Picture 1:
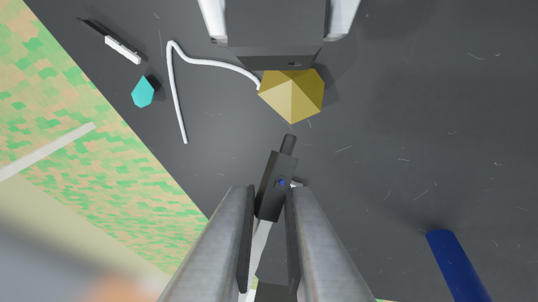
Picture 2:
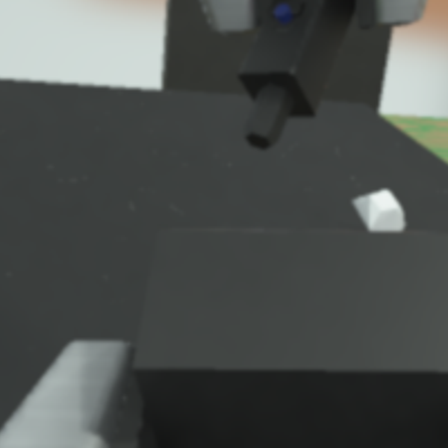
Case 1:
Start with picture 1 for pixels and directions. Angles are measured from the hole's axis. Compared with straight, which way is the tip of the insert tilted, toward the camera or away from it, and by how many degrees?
Away from the camera, 13°
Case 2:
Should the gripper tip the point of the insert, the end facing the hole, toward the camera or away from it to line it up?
Toward the camera
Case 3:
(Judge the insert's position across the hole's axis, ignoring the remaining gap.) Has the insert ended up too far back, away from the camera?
Yes
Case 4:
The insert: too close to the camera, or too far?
Too far
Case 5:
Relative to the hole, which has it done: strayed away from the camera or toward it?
away
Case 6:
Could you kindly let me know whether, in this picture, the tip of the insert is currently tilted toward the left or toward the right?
The tip is tilted toward the right.
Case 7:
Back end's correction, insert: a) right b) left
a
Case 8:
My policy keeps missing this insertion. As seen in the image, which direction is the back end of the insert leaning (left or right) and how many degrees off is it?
Left, 16 degrees
